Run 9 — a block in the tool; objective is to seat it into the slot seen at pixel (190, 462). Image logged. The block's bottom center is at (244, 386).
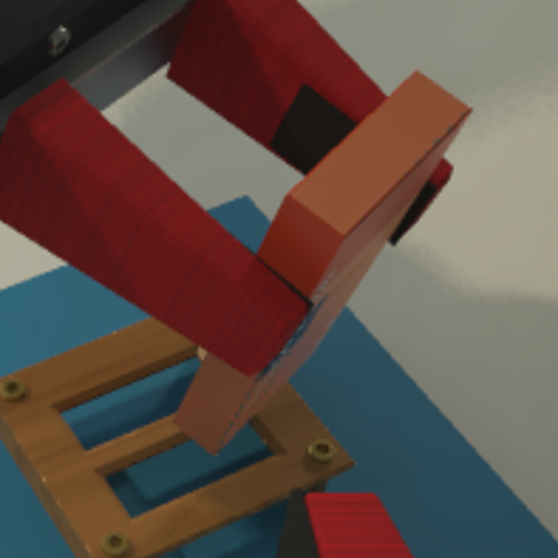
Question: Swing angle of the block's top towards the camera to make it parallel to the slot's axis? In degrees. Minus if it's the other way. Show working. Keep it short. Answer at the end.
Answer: If it were straight, the block would be seen about 40° from end-on
It's seen about 32° from end-on
Its top leans 40 - 32 = 8° closer to the camera, so its bottom points farther from the camera
Answer: -8

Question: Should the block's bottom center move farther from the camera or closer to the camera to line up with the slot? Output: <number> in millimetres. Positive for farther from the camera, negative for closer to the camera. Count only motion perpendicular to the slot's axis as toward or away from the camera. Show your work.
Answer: Bottom at (244, 386), slot at (190, 462)
Gap along the axis ≈ 16.6 mm
Pushed straight in, it lands at (232, 431)
Its miss has a component of 39.1 px farther from the camera
Scale that way ≈ 3.54 px/mm
Offset = 39.1 / 3.54 = 11.0 mm
Answer: -11.0

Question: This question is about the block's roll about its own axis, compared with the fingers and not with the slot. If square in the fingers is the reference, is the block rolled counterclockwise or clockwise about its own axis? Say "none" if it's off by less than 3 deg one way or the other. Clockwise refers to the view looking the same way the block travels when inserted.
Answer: none

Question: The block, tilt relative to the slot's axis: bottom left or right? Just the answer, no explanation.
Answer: Left

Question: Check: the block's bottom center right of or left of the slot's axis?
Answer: Right

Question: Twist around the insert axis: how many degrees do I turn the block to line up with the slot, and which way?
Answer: 21°, clockwise

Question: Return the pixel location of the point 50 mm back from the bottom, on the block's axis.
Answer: (319, 258)

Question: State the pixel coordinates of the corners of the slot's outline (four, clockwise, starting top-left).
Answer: (102, 472), (245, 410), (277, 451), (132, 516)

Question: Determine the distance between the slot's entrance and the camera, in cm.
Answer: 29.0 cm

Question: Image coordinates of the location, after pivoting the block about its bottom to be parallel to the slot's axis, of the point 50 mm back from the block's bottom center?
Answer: (288, 219)
